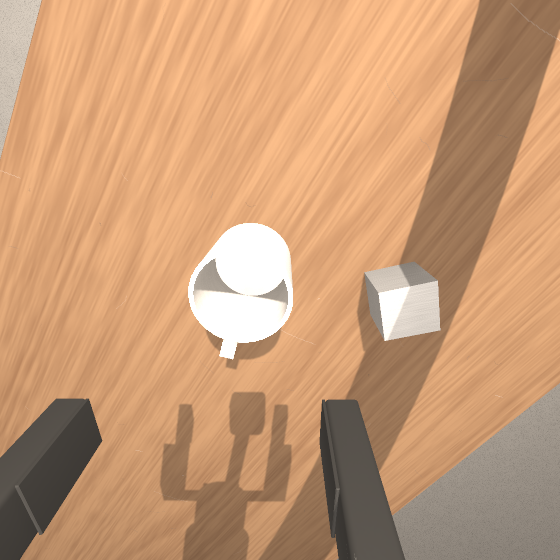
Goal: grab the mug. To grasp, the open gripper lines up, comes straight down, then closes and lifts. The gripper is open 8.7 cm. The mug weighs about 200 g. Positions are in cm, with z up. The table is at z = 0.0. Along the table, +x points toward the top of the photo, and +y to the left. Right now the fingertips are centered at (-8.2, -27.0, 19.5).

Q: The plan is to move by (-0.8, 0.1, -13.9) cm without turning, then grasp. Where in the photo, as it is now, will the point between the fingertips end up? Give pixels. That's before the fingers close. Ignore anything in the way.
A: (246, 291)

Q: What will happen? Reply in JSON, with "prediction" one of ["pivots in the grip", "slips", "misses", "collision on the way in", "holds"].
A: {"prediction": "holds"}
